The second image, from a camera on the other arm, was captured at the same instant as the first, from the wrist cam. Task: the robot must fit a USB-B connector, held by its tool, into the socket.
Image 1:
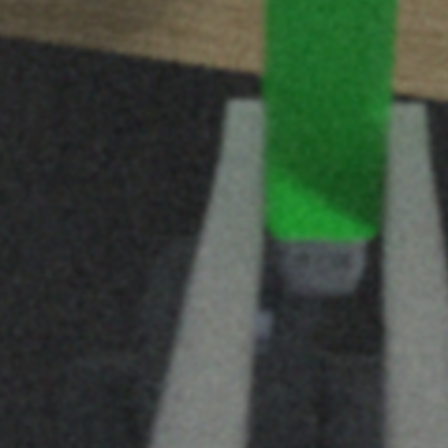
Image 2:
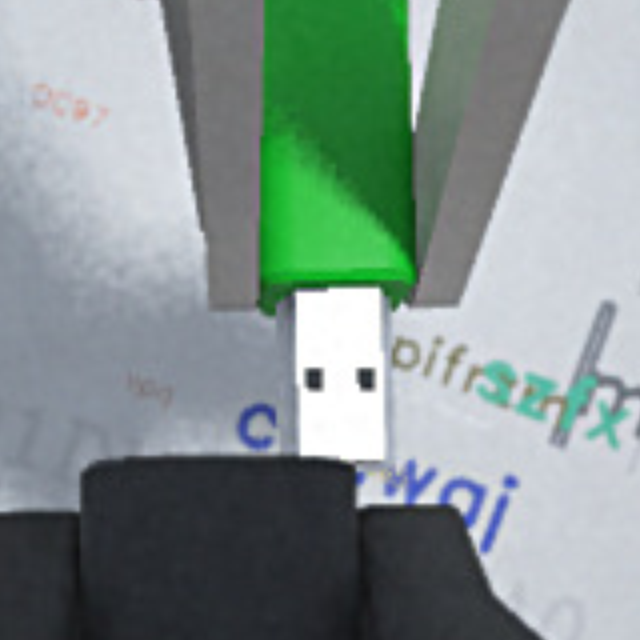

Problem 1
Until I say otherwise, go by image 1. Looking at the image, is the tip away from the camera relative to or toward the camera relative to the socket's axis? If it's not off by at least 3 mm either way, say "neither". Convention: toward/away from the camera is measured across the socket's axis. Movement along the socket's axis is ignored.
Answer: Away
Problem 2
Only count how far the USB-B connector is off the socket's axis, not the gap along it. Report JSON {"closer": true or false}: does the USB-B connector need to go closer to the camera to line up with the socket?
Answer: {"closer": true}
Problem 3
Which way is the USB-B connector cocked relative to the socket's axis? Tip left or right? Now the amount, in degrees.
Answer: 0°
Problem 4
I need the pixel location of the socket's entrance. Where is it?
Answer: (235, 318)
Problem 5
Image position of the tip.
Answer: (321, 259)
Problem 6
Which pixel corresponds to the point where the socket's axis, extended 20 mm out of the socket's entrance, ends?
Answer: (233, 190)
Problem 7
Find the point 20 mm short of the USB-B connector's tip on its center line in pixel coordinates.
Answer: (326, 130)
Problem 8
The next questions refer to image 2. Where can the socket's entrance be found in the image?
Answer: (225, 473)
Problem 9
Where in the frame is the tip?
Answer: (337, 468)
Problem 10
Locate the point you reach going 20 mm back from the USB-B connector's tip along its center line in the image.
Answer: (330, 190)
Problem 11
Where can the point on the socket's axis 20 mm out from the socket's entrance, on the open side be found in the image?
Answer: (219, 174)
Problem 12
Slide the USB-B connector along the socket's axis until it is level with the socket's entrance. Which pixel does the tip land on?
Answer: (337, 479)
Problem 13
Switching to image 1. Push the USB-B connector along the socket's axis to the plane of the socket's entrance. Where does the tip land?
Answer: (321, 263)
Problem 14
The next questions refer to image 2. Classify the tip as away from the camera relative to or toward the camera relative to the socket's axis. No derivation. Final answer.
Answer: Away
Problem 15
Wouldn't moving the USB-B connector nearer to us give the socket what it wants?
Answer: Yes
